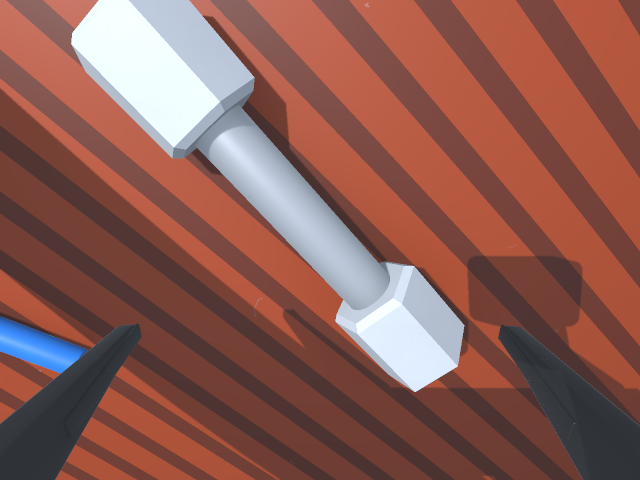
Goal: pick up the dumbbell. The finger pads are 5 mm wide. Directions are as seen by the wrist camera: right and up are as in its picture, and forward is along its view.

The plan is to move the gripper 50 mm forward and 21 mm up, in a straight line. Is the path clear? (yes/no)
yes
